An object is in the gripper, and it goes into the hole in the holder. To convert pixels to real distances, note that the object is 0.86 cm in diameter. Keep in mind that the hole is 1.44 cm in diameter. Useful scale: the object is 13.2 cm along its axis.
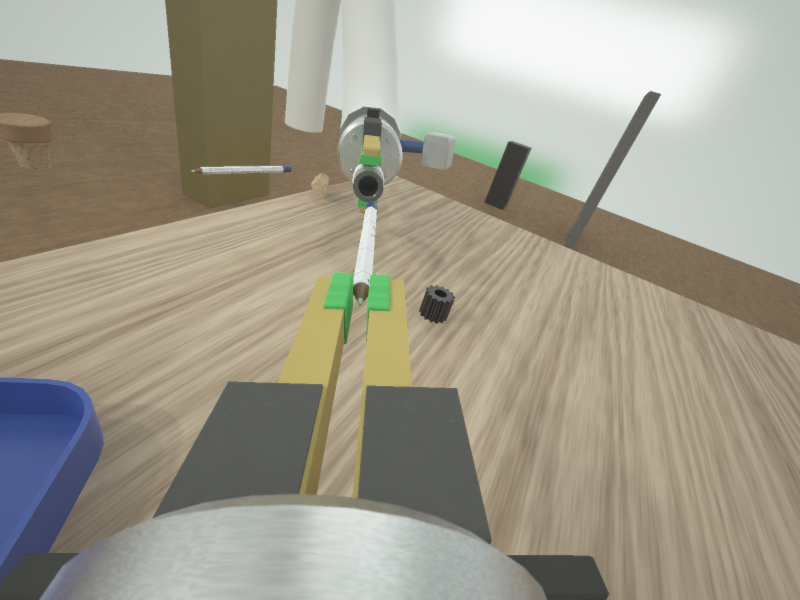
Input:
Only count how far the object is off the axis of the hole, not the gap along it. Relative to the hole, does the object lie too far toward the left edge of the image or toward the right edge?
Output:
It lies too far toward the right edge.
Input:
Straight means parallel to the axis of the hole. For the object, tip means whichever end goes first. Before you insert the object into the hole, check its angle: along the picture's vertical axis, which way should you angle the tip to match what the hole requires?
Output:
Down
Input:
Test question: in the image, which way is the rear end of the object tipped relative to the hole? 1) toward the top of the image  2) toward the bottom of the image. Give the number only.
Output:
2
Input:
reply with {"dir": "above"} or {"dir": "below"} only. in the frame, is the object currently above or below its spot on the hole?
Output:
{"dir": "below"}
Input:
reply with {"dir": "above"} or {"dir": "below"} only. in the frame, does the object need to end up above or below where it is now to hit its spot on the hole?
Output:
{"dir": "above"}
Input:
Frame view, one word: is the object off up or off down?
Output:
down
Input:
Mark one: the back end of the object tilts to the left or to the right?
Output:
left
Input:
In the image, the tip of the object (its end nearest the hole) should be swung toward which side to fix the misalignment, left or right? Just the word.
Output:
left
